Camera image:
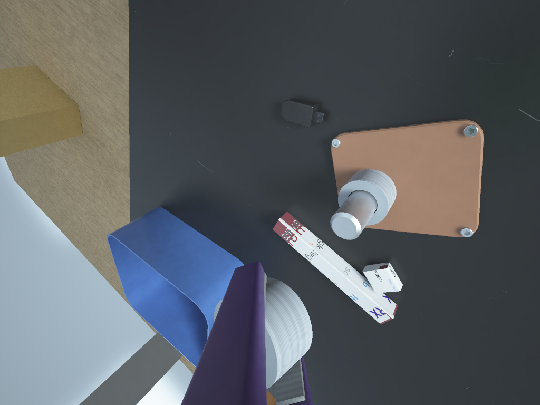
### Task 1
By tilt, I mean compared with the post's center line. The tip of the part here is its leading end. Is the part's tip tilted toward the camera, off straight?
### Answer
No.

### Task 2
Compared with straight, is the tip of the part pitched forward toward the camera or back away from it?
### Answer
The tip is pitched back away from the camera.

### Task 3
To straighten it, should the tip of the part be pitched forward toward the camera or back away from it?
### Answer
The tip should be pitched forward toward the camera.

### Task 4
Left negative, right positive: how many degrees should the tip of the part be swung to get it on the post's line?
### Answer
-14°

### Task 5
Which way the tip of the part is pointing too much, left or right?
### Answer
It points too much to the right.

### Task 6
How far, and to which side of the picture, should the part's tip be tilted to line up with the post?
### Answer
14° to the left
